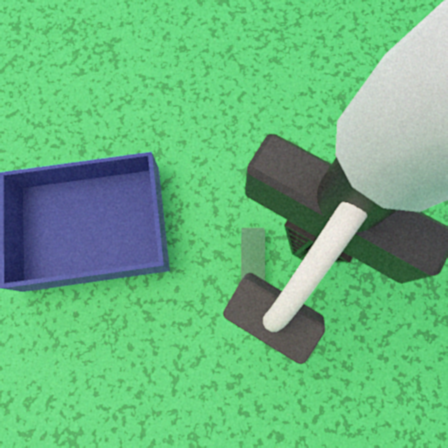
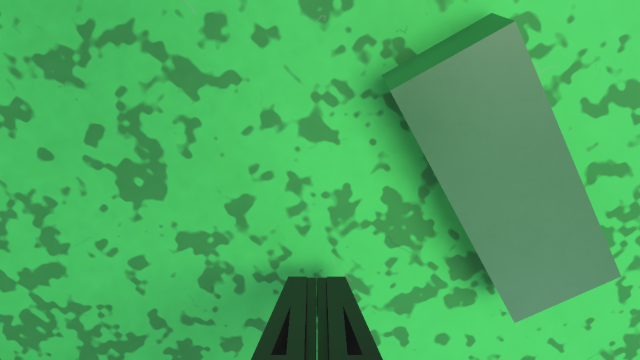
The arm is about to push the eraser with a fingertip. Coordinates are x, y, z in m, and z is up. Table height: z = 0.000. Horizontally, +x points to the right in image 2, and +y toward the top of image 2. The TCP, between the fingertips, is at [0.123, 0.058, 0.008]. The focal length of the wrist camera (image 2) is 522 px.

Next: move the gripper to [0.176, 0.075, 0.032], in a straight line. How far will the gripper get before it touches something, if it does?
All the way
